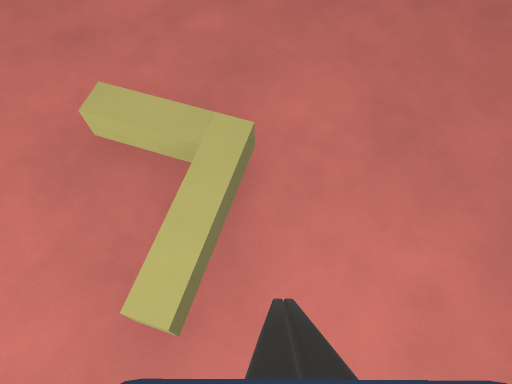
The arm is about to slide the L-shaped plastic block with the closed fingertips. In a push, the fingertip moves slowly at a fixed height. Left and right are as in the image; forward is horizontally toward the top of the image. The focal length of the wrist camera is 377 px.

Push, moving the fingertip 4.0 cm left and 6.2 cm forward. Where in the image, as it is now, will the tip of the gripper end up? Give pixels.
(201, 183)

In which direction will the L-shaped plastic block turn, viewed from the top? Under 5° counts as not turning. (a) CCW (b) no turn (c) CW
b

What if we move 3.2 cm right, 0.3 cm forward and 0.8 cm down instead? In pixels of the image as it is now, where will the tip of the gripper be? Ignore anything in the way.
(350, 302)
